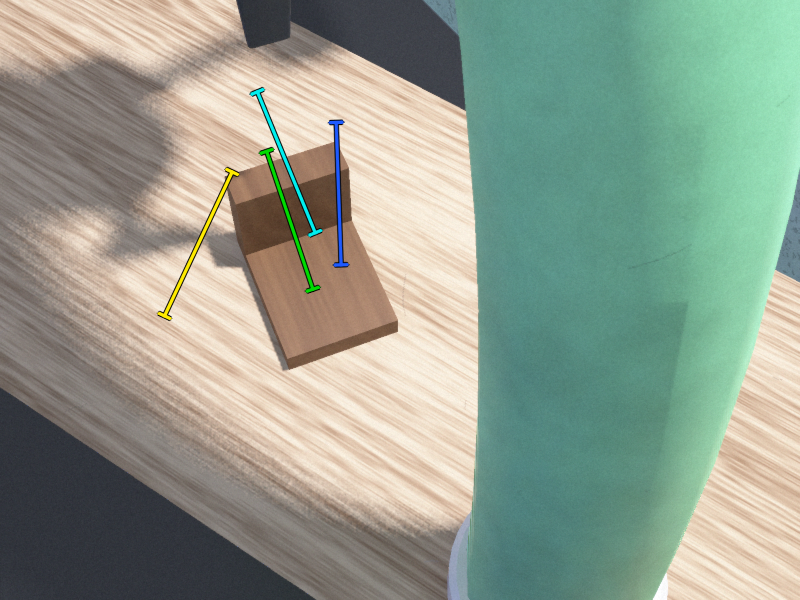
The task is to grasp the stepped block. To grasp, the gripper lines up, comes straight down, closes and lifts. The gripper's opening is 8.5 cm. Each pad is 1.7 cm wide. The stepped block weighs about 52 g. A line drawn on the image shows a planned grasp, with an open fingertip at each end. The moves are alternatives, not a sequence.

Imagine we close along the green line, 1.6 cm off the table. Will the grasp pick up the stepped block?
Yes

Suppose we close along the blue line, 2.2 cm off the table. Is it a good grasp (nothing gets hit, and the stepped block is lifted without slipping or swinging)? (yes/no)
yes
